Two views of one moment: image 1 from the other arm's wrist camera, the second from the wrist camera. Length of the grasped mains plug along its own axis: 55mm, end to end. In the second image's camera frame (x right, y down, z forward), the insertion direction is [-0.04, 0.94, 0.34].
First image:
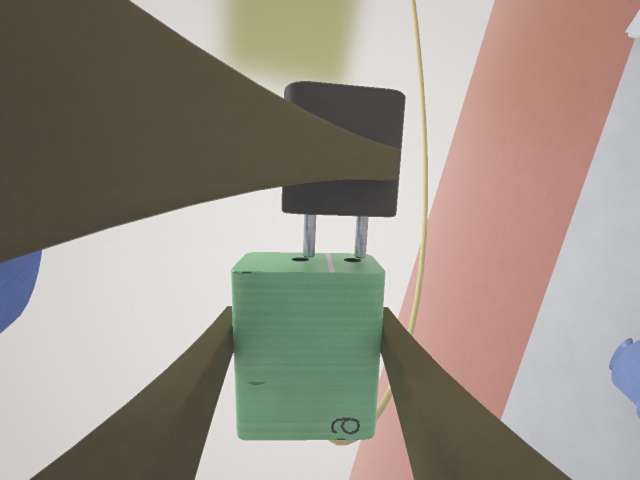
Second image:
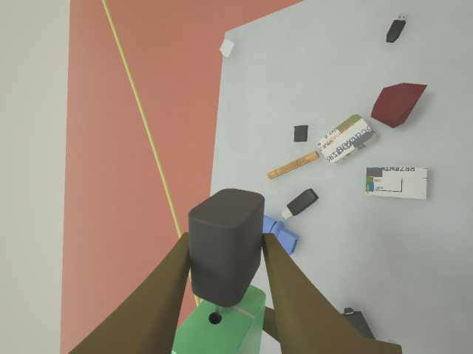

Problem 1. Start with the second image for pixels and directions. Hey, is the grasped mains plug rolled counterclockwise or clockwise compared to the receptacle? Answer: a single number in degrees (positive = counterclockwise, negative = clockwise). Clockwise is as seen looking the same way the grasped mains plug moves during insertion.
6
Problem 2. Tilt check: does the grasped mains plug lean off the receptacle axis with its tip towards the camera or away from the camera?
towards
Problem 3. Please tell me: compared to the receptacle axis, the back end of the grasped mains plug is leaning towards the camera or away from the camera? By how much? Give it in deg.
away, 2 degrees
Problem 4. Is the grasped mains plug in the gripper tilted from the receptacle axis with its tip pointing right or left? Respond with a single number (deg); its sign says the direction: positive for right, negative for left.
1
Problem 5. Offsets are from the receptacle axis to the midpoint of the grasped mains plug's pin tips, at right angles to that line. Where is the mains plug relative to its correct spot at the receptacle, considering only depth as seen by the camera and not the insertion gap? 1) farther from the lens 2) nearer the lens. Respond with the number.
1
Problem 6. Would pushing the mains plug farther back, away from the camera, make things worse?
Yes
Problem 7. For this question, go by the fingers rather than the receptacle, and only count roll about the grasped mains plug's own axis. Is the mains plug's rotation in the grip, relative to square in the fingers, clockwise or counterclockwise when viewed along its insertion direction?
Clockwise
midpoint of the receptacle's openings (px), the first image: x=326, y=259
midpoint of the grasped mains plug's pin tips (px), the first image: x=334, y=257
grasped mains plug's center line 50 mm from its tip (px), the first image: x=341, y=113
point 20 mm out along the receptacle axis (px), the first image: x=328, y=204
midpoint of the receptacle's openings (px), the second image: x=225, y=303
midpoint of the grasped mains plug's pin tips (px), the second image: x=228, y=297
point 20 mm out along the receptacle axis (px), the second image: x=226, y=273
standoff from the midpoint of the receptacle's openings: 1 mm
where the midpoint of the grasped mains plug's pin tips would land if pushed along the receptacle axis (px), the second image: x=228, y=299
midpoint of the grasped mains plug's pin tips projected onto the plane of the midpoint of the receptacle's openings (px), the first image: x=334, y=259
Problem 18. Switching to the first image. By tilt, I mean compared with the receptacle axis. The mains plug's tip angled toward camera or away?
toward
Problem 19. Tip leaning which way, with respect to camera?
Toward the camera.
